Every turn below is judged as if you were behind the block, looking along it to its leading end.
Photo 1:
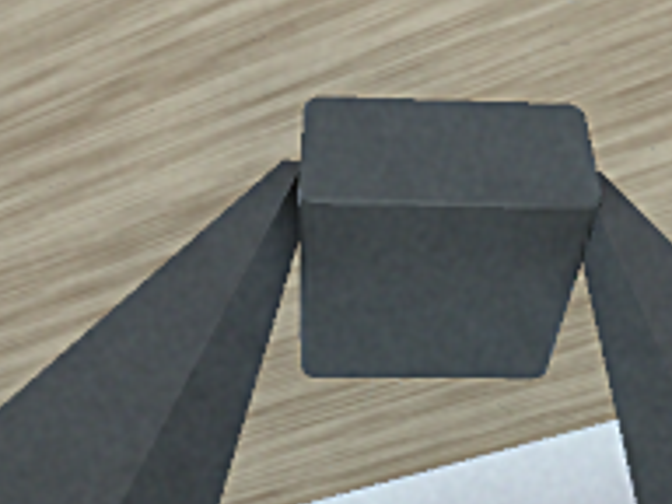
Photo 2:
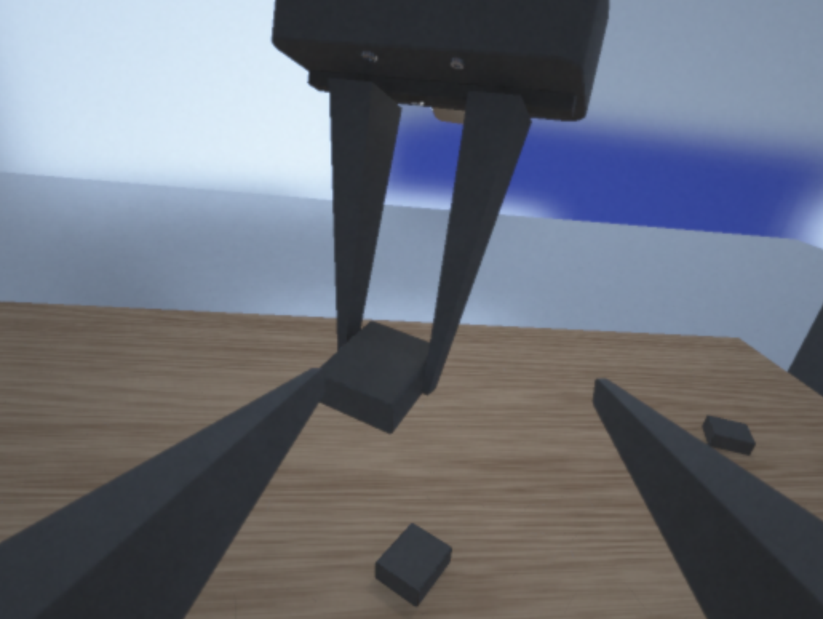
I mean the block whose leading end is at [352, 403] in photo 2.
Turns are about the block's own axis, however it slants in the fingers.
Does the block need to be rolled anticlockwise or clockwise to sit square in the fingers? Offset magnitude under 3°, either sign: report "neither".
Clockwise
